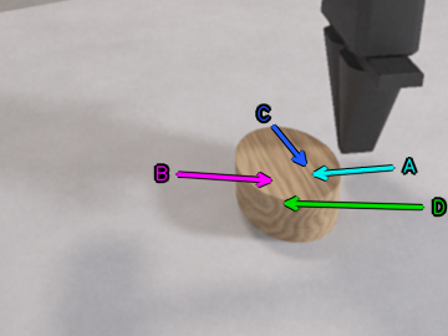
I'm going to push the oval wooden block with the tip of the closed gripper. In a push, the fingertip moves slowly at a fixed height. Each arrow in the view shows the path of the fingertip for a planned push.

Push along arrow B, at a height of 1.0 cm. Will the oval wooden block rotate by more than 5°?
No.

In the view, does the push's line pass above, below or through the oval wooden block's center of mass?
Through it

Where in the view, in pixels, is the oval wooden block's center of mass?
[286, 180]

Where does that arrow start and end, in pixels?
From [178, 174] to [269, 180]
